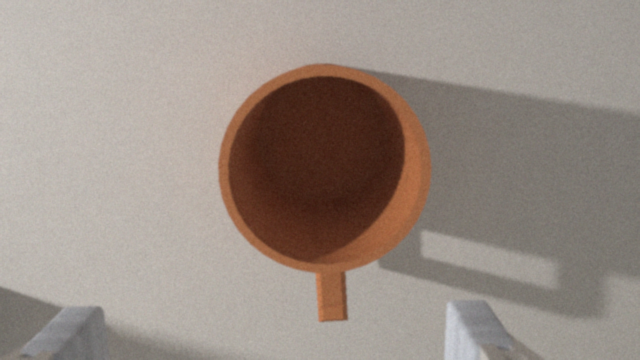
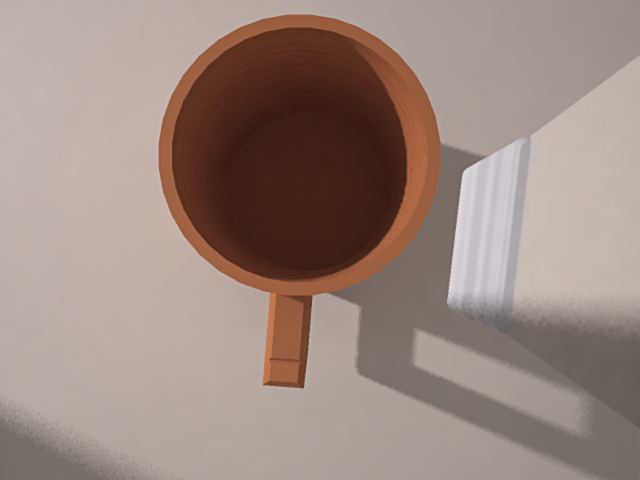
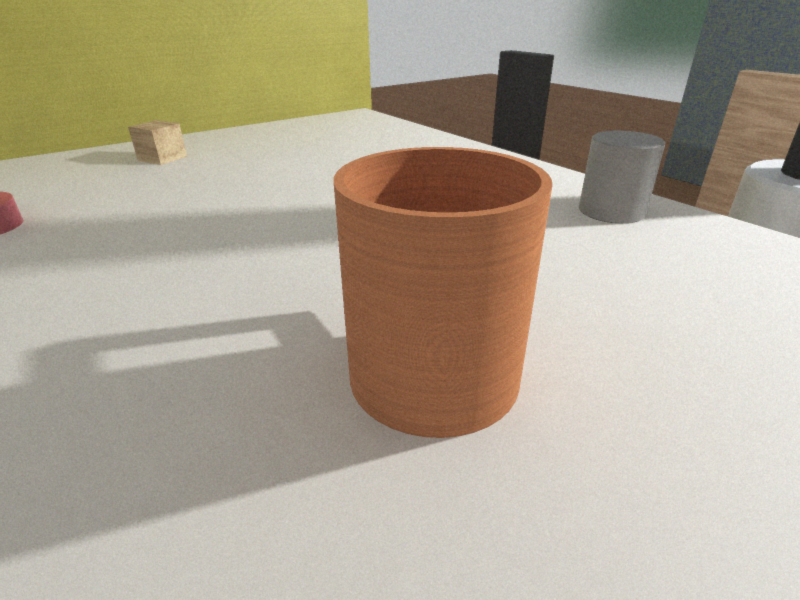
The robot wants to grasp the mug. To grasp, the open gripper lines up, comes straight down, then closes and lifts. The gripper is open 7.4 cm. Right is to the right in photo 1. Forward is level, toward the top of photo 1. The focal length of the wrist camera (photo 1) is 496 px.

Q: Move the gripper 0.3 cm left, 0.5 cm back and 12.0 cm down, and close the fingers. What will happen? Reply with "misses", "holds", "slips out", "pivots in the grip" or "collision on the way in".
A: collision on the way in

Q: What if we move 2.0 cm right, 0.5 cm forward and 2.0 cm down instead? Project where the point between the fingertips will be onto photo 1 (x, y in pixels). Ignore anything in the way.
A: (358, 280)

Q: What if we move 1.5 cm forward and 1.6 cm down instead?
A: (280, 249)

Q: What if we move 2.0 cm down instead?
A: (283, 299)

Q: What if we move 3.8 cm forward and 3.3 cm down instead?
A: (283, 145)

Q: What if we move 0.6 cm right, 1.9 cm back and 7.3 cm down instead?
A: (308, 278)

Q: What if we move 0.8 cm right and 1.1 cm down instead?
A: (313, 314)

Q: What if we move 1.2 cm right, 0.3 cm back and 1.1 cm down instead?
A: (328, 324)
